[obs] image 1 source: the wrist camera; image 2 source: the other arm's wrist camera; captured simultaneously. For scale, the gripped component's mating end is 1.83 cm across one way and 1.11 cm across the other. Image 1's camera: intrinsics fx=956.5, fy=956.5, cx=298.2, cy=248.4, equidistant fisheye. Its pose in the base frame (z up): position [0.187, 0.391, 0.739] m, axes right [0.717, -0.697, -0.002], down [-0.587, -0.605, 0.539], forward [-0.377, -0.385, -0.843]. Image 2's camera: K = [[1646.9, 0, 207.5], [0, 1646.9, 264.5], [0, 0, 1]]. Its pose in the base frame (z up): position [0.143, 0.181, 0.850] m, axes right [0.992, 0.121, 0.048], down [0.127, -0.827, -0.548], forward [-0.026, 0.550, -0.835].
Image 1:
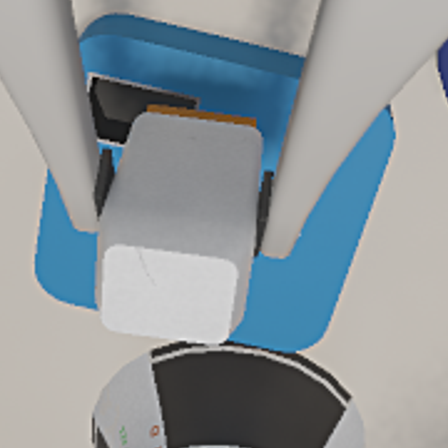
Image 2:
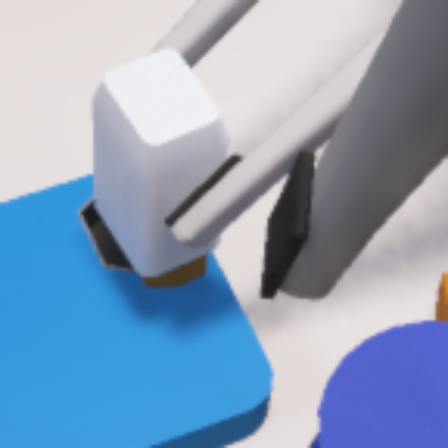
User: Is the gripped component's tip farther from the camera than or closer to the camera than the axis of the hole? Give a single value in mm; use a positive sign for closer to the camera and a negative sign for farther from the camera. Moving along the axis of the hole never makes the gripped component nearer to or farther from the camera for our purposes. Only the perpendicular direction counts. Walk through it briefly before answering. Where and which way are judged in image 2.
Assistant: Image 2: leading end at (155,250), hole at (121,229)
Image 1: leading end at (199,139), hole at (138,117)
Let g be the gap along the axis, d the offset away from image 2's camera, and s the offset to the right in image 2
s ≈ 6.6 mm
In image 2 it looks -3.9 mm out along the axis: 0.57 g + 0.82 d - 0.01 s = -3.9
In image 1 it looks 11.1 mm across the axis (right is positive): -0.96 d + 0.28 s = 11.1
Solving: g = 7.1 mm, d = -9.6 mm
Answer: 9.6
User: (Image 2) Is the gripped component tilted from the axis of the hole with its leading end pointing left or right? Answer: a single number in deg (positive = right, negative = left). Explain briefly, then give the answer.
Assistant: Leading end at (155,250)
30 mm back along its center line: (159,154)
If it were straight, that would be at (159,153)
The difference has a component of 0.4 px left
At about 5.8 px/mm, that's 0.4 / 5.8 = 0.1 mm
Its rear end leans asin(0.1 / 30) = 0° that way
Answer: 0
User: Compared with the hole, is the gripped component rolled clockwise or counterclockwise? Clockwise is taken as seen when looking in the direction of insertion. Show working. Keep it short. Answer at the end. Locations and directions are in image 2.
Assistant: Across its leading end, its midline runs from (129,262) to (181,238)
Matched to the hole, that would run from (128,259) to (183,241)
So it's rolled about 6° counterclockwise
Answer: counterclockwise
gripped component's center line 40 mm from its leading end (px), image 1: (172,271)
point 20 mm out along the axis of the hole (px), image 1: (119,170)
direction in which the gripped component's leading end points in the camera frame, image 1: [0.00, -0.54, 0.84]
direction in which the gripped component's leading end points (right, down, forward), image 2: [-0.05, 0.55, 0.84]
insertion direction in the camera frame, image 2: [-0.05, 0.55, 0.83]
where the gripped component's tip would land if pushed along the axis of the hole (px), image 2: (155,271)
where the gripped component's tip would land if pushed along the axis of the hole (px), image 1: (203,121)
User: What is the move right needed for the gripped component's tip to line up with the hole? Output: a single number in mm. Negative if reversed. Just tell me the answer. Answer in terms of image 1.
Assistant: -11.4
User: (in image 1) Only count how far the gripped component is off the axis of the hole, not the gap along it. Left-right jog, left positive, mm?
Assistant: 11.4 mm
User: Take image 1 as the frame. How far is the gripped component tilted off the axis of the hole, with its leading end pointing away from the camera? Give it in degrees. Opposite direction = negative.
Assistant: 0
